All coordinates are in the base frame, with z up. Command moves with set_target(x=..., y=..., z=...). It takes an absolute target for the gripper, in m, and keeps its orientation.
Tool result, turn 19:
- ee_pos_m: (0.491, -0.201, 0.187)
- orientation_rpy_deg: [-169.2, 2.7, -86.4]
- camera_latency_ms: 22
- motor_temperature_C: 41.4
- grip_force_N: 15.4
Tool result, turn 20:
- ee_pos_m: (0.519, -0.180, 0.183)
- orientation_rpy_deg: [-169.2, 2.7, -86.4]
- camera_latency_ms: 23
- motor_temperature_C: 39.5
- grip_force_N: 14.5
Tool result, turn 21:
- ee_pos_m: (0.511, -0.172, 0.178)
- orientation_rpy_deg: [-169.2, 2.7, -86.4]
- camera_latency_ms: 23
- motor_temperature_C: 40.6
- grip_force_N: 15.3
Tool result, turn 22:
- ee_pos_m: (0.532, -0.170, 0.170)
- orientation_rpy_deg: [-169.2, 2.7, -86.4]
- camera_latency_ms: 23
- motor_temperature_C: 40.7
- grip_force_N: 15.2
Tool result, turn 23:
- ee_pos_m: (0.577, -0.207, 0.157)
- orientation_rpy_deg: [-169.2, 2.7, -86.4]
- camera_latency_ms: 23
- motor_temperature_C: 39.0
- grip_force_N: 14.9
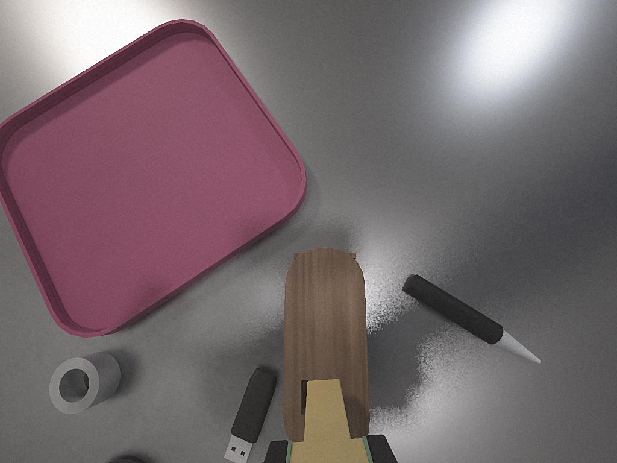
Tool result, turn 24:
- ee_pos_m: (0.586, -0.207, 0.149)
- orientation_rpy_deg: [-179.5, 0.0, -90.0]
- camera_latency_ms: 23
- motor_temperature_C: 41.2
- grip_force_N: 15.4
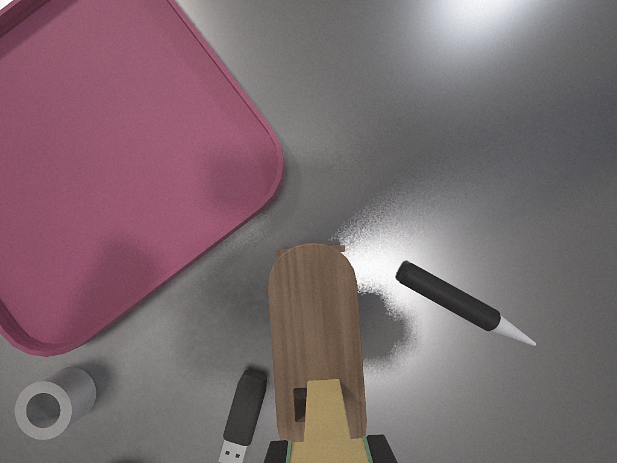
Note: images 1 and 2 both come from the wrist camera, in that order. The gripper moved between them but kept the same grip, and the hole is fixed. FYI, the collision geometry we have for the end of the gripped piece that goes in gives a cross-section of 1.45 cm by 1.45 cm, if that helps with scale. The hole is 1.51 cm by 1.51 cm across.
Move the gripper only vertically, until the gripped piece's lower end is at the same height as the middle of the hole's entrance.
set_target(x=0.586, y=-0.207, z=0.149)
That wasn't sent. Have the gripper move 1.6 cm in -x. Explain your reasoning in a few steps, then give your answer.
Now at (0.586, -0.207, 0.149)
Move by (-0.016, 0.000, 0.000)
x: 0.586 - 0.016 = 0.570
y: -0.207 + 0.000 = -0.207
z: 0.149 + 0.000 = 0.149
Final answer: set_target(x=0.570, y=-0.207, z=0.149)
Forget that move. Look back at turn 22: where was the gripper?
(0.532, -0.170, 0.170)
